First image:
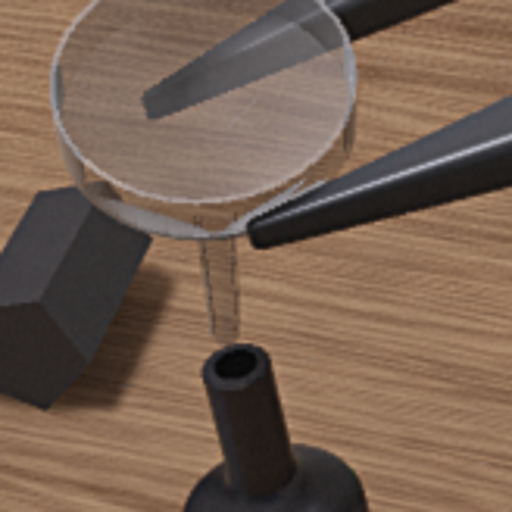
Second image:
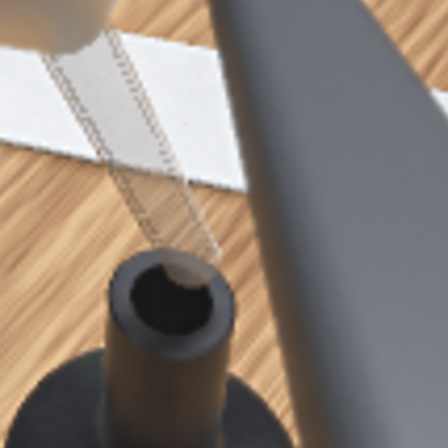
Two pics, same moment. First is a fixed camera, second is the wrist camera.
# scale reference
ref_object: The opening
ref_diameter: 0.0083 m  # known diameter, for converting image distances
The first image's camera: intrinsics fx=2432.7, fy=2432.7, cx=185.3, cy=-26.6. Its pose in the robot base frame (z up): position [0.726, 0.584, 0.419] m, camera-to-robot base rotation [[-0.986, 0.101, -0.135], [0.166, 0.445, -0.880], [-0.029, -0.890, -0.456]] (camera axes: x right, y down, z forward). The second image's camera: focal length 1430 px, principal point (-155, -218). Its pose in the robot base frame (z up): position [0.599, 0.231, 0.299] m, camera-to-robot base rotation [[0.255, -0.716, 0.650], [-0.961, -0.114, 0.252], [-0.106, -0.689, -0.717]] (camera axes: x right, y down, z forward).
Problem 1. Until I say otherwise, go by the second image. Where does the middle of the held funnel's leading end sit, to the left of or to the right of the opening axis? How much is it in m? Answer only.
0.002 m right
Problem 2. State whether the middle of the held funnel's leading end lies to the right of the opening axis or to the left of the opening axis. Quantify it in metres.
0.002 m right
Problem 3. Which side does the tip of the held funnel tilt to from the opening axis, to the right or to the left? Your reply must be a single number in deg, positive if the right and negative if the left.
21
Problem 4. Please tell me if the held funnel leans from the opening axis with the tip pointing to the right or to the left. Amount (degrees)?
21° right
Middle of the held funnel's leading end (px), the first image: (225, 331)
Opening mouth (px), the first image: (235, 364)
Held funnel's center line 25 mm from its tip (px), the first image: (218, 253)
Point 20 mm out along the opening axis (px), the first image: (213, 277)
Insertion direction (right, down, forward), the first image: [0.21, 0.85, 0.49]
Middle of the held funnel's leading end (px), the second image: (193, 261)
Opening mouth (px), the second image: (171, 299)
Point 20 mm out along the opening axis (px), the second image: (184, 171)
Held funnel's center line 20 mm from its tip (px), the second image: (126, 135)
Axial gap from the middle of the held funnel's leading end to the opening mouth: 0.006 m
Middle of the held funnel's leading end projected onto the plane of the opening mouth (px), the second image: (189, 300)
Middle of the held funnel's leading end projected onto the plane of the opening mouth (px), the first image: (232, 359)
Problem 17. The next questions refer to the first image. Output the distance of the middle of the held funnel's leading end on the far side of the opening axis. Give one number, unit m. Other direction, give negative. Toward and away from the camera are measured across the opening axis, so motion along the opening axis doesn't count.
0.002
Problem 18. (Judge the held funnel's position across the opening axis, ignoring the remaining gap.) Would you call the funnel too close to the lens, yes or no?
No
